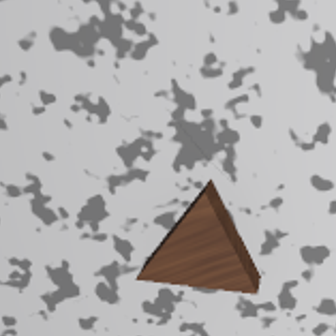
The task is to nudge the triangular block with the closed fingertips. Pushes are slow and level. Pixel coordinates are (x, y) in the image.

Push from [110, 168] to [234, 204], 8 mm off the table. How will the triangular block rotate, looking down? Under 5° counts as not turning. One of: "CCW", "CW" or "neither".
CW
